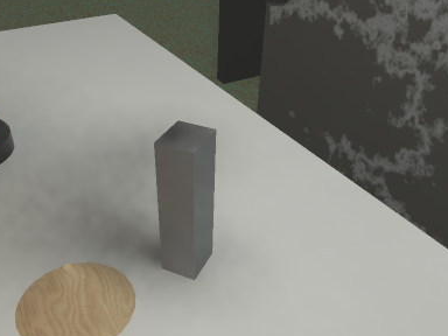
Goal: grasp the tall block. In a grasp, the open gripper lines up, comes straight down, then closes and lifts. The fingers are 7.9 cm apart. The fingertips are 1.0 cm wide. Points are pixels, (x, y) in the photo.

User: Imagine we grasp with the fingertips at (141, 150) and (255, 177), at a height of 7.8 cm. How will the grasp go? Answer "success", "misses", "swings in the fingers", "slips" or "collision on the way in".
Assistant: success
